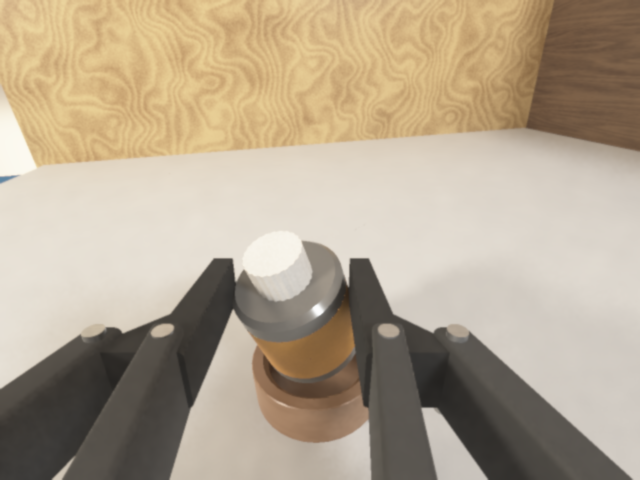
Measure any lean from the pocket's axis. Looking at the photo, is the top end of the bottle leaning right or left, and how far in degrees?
Left, 13°
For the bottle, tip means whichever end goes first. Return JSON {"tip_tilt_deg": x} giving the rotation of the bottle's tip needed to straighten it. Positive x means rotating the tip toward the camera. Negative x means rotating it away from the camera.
{"tip_tilt_deg": 15}
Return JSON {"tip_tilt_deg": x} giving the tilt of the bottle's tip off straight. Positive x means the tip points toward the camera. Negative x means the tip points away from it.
{"tip_tilt_deg": -15}
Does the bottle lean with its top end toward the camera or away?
toward
